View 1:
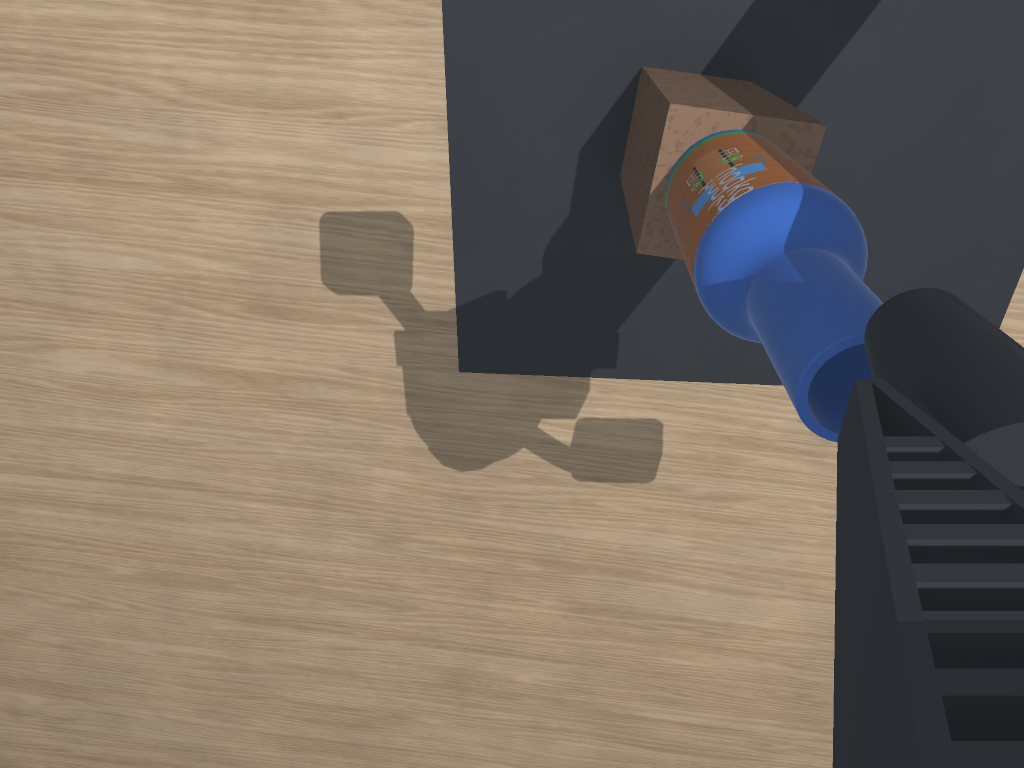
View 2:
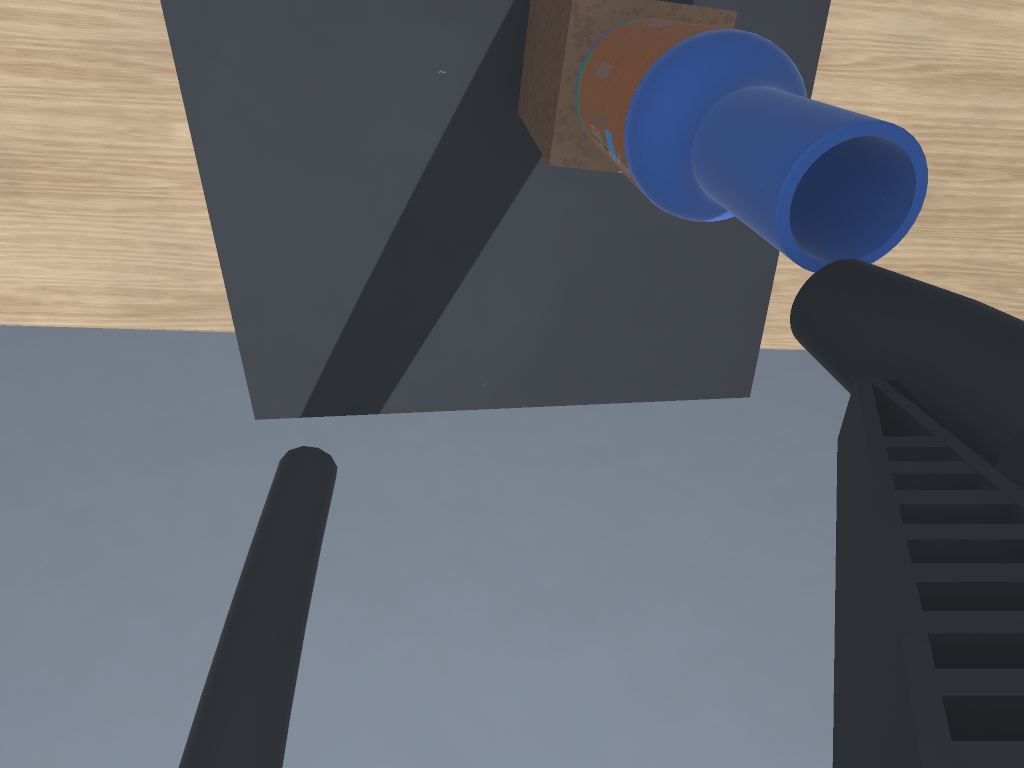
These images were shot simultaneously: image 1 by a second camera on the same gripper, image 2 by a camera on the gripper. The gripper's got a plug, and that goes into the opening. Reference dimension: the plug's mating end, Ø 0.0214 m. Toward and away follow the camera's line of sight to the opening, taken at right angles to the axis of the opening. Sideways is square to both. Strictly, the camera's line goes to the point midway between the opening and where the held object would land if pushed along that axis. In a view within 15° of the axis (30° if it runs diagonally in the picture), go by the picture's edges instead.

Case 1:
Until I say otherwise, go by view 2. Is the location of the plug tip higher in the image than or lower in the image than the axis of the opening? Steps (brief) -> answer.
Leading end at (835, 305), opening at (852, 202)
Gap along the axis ≈ 6.6 mm
Pushed straight in, it lands at (817, 291)
Its miss has a component of 94.0 px toward the bottom of the picture
Scale that way ≈ 6.19 px/mm
Offset = 94.0 / 6.19 = 15.2 mm
Answer: Lower
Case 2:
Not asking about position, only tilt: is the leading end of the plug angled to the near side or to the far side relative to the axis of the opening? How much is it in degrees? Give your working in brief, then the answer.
If it were straight, the plug would be seen about 38° from end-on
It's seen about 44° from end-on
Its rear end leans 44 - 38 = 6° to the far side, so its leading end points to the near side
Answer: 6° to the near side
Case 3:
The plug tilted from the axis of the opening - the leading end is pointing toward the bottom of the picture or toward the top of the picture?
Down
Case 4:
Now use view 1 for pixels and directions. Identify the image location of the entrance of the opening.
(865, 390)
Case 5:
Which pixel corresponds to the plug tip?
(917, 332)
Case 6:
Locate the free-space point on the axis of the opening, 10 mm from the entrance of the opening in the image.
(884, 418)
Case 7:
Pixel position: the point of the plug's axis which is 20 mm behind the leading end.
(954, 390)
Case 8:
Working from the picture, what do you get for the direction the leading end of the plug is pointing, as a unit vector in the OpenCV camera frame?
[0.21, -0.50, 0.84]
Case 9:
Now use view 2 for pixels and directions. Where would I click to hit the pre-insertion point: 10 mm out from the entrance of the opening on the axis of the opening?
(885, 219)
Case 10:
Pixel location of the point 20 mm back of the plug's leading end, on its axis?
(917, 357)
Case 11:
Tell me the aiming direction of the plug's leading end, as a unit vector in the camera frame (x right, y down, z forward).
[-0.21, -0.48, 0.85]
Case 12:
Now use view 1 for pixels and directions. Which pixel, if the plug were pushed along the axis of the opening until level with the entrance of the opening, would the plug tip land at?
(901, 316)
